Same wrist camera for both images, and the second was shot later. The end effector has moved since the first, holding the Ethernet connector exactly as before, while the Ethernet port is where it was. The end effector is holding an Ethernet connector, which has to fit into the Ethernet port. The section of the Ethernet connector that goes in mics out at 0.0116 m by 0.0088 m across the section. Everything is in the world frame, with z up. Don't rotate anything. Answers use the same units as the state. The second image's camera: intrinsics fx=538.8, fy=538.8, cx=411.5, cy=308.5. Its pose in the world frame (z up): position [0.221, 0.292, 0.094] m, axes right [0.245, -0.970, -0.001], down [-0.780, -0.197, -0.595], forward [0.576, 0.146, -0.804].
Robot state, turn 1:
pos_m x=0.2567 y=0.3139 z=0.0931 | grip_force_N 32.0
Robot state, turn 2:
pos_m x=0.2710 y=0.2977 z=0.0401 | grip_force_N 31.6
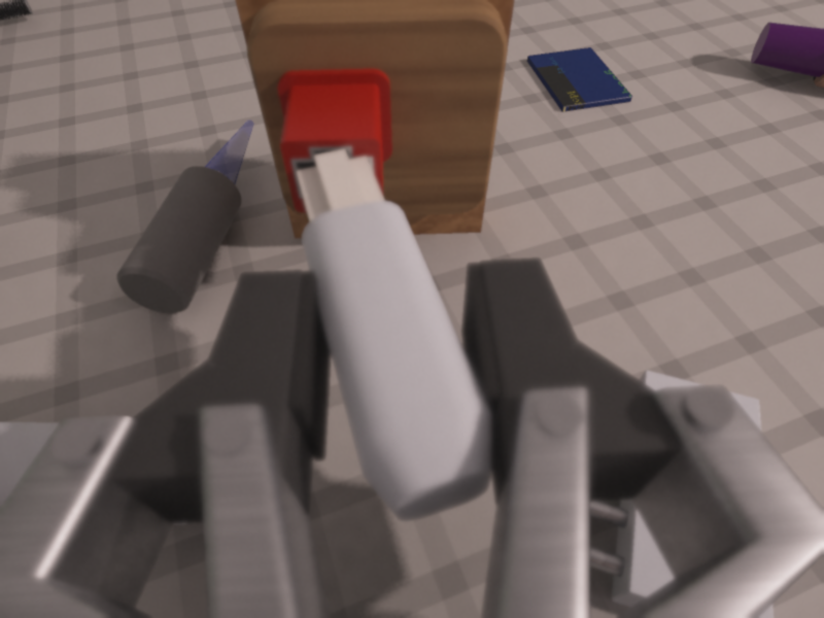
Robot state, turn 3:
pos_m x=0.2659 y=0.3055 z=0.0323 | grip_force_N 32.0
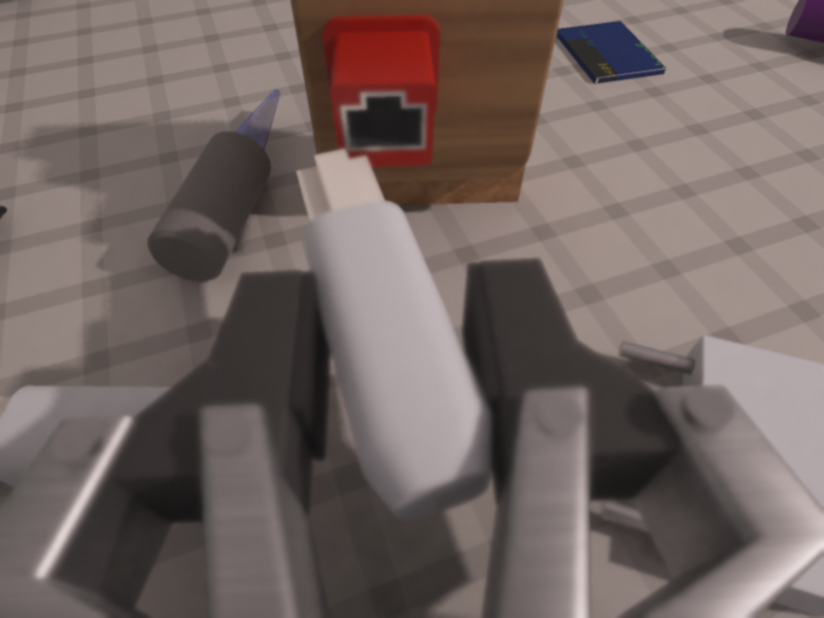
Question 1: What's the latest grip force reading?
32.0 N
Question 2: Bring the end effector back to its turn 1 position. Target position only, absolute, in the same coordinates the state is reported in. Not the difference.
x=0.2567 y=0.3139 z=0.0931
